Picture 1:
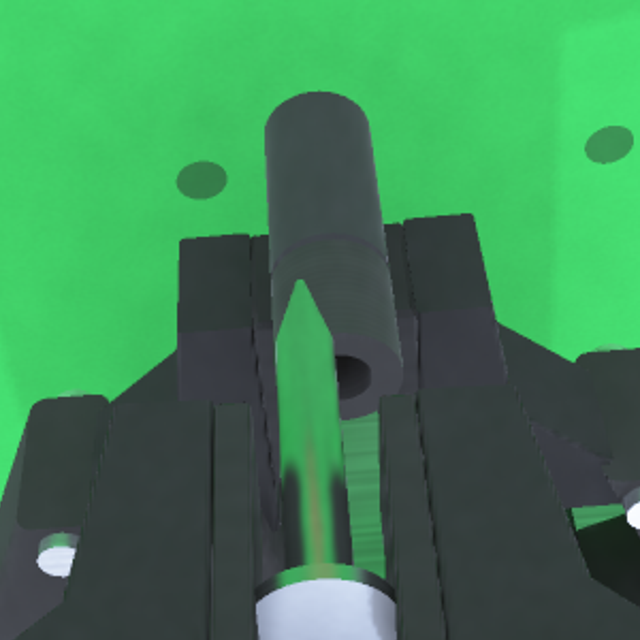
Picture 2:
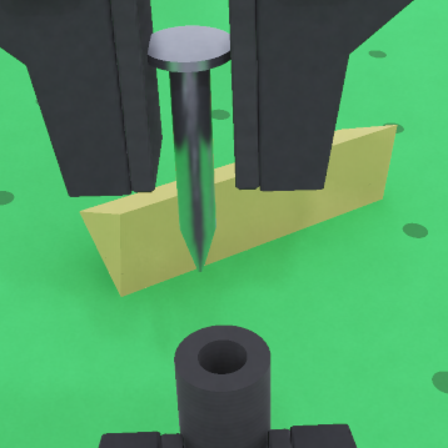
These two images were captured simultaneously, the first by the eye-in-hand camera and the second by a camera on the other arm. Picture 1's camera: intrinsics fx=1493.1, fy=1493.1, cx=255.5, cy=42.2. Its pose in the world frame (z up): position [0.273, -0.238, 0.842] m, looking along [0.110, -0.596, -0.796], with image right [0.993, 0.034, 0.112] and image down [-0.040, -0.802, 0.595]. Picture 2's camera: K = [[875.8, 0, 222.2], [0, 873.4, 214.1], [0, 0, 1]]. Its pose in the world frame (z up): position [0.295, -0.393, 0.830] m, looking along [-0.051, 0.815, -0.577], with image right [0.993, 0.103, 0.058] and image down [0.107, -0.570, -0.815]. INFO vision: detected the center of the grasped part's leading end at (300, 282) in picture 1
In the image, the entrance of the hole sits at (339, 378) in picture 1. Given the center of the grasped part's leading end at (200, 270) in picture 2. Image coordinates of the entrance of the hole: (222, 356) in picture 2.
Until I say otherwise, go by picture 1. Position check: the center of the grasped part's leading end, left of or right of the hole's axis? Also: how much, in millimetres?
2.3 mm left

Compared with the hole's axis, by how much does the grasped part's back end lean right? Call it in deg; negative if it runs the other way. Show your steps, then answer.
Leading end at (300, 282)
20 mm back along its center line: (316, 516)
If it were straight, that would be at (316, 516)
The difference has a component of 0.0 px right
At about 16.41 px/mm, that's 0.0 / 16.41 = 0.0 mm
Its back end leans asin(0.0 / 20) = 0° that way
=> 0

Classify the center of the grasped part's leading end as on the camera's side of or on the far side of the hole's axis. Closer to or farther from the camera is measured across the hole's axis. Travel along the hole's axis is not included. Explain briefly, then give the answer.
Picture 1: leading end at (300, 282), hole at (339, 378)
Picture 2: leading end at (200, 270), hole at (222, 356)
Let g be the gap along the axis, d the offset away from picture 1's camera, and s the offset to the right in picture 1
s ≈ -2.3 mm
In picture 1 it looks -6.9 mm out along the axis: 0.75 g + 0.66 d + 0.01 s = -6.9
In picture 2 it looks 9.8 mm out along the axis: 0.73 g - 0.68 d - 0.01 s = 9.8
Solving: g = 1.8 mm, d = -12.5 mm
=> Camera's side
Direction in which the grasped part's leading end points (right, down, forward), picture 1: [-0.02, -0.58, 0.81]
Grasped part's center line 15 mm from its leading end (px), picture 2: (194, 155)
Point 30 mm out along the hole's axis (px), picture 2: (212, 91)
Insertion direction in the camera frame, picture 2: [0.03, 0.83, 0.56]
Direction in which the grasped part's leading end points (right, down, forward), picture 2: [0.03, 0.83, 0.56]
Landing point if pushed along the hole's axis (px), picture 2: (200, 282)
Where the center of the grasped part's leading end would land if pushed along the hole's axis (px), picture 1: (299, 264)
